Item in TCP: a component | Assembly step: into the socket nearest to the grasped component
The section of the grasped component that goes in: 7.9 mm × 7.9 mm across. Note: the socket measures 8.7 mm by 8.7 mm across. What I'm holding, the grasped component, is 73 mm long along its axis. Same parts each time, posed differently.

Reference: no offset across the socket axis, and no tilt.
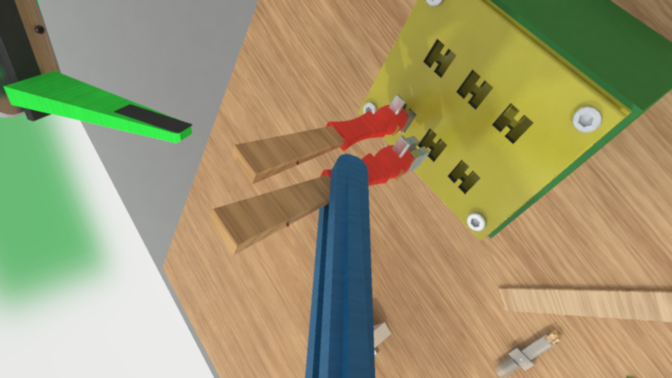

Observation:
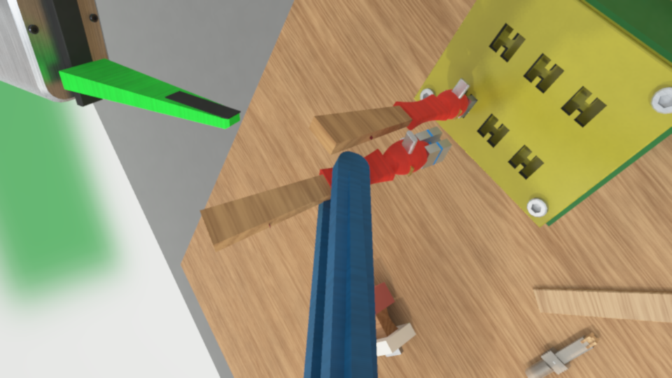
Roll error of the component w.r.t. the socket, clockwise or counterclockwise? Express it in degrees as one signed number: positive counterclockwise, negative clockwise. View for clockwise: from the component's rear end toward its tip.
0

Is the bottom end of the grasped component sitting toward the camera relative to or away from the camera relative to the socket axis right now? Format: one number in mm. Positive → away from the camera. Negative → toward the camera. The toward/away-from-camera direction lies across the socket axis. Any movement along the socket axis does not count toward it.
+1.1

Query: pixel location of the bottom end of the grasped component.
(440, 143)

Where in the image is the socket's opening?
(492, 130)

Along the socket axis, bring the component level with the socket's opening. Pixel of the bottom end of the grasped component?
(488, 127)

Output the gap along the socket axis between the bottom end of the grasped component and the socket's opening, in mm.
29.2 mm
